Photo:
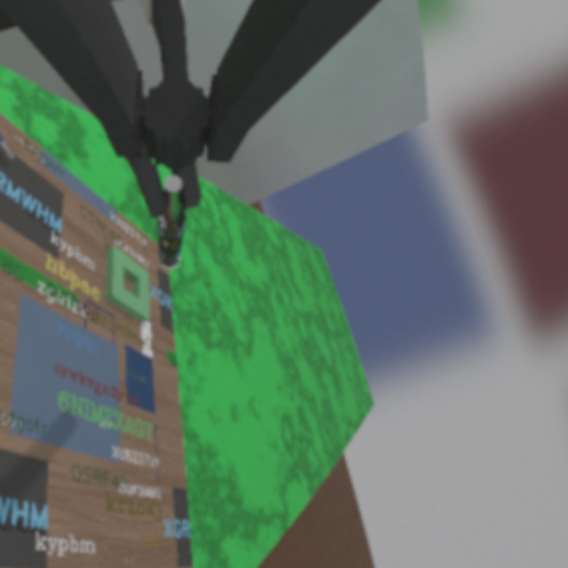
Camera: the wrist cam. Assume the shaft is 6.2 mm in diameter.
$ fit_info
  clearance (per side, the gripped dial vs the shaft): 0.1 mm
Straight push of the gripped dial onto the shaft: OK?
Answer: Yes. It's lined up and straight, so push it straight on.

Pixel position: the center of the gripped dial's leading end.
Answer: (175, 140)

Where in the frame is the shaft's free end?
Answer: (173, 183)

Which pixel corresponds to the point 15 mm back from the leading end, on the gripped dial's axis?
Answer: (176, 115)

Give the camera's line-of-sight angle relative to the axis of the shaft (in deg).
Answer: 20°

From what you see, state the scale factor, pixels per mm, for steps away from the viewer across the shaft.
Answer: 2.7

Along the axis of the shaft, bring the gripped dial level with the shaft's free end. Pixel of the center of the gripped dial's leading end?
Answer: (173, 183)

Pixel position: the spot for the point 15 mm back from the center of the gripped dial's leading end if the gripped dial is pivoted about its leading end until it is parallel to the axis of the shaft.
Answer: (176, 115)
